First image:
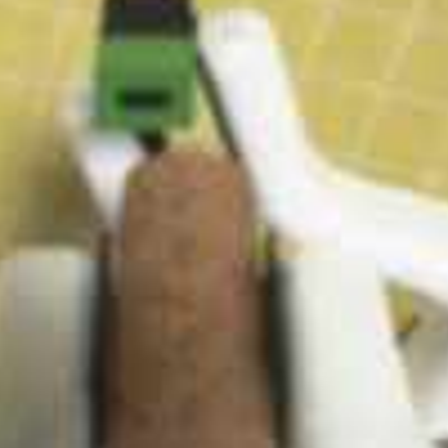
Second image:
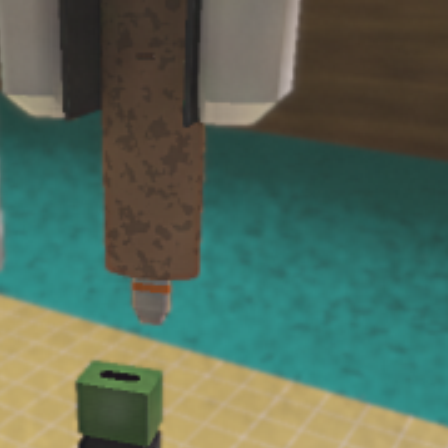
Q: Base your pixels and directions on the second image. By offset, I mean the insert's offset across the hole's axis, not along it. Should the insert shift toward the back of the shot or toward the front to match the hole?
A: Toward the back

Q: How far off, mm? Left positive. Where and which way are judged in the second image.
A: -4 mm

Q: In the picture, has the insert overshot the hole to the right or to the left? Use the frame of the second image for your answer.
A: It has overshot to the right.
